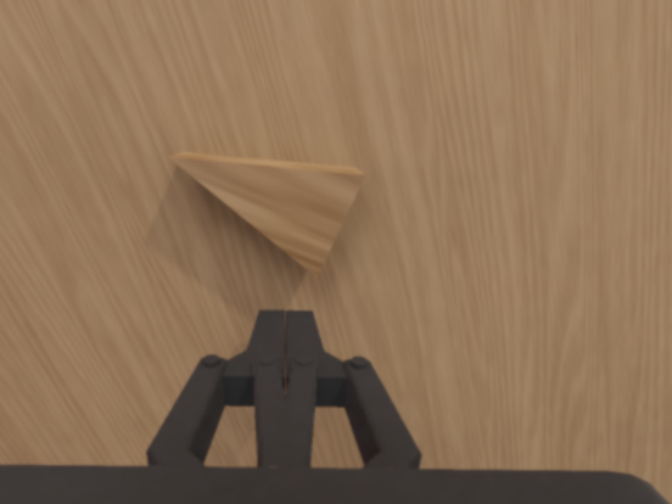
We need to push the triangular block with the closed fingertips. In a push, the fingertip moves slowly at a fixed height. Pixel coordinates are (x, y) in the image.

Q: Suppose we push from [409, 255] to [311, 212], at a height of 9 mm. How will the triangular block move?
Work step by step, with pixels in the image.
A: In the image, it goes mostly left.
The center of mass is at [285, 200].
The push's line passes through the center of mass.
Pushing left, through the center of mass, slides it with almost no turn.
Answer: It slides along with almost no turn.
